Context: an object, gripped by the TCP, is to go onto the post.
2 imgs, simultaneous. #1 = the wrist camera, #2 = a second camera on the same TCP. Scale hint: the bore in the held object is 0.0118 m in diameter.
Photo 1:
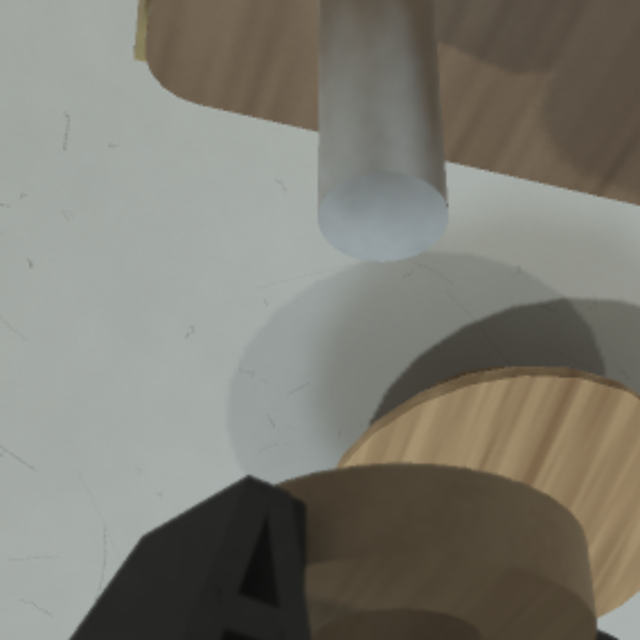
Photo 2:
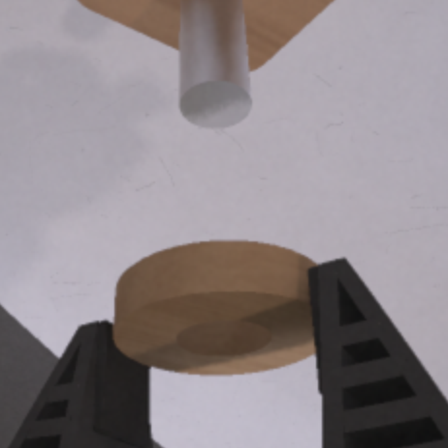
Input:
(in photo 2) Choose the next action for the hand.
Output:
It's lined up and straight, so slide it straight on.
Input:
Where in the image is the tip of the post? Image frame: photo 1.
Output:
(383, 219)
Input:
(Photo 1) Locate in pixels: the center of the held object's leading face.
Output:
(393, 558)
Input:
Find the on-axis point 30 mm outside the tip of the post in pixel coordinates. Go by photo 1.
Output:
(392, 536)
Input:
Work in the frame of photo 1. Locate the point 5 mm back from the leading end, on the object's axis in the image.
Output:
(395, 624)
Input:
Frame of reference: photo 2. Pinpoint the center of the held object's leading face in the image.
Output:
(222, 292)
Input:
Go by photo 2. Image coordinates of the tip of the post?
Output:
(215, 105)
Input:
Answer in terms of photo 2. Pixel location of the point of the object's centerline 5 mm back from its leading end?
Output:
(223, 328)
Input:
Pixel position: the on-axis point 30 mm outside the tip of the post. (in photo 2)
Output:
(222, 280)
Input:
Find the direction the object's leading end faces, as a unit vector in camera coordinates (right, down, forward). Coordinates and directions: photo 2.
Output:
[-0.01, -0.85, 0.53]
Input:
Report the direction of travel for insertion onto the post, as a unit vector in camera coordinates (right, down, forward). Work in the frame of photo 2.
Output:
[-0.01, -0.85, 0.53]
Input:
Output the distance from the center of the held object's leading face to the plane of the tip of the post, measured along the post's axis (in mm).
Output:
31.8 mm
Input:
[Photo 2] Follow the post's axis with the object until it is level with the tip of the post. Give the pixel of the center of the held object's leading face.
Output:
(215, 105)
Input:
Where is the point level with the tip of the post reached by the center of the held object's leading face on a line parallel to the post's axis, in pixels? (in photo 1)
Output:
(383, 218)
